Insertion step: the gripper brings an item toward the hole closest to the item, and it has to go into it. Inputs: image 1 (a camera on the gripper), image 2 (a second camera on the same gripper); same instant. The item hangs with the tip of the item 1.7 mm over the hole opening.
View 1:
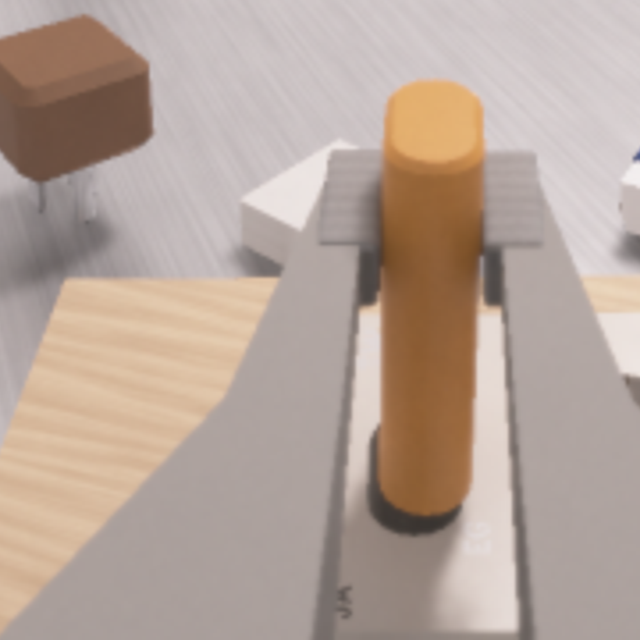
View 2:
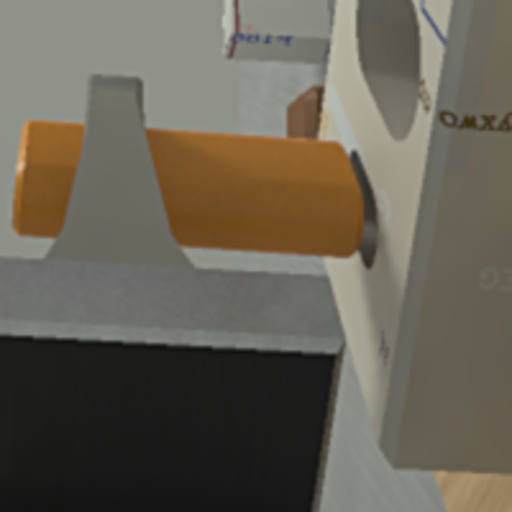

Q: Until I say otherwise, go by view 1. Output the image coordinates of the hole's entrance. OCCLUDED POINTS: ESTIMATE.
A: x=415, y=470
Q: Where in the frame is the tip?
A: x=426, y=458
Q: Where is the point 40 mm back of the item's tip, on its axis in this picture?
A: x=433, y=147
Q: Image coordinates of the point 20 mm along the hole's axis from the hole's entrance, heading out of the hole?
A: x=414, y=322
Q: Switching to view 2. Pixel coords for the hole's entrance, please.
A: x=360, y=207
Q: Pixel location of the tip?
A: x=348, y=198
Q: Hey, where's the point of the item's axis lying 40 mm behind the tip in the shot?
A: x=43, y=177
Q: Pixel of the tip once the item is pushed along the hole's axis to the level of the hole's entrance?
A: x=361, y=198
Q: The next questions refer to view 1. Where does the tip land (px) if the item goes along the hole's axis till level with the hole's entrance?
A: x=426, y=470
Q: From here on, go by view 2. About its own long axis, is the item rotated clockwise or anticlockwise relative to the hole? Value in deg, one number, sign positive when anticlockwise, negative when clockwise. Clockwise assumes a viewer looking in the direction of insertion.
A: -1
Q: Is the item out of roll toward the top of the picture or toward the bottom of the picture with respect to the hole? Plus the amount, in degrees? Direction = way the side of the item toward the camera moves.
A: Down, 1 degree
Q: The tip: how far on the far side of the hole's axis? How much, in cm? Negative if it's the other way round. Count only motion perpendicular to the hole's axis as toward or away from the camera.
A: -0.06
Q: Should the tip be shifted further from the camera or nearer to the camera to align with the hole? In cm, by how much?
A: Further, 0.06 cm
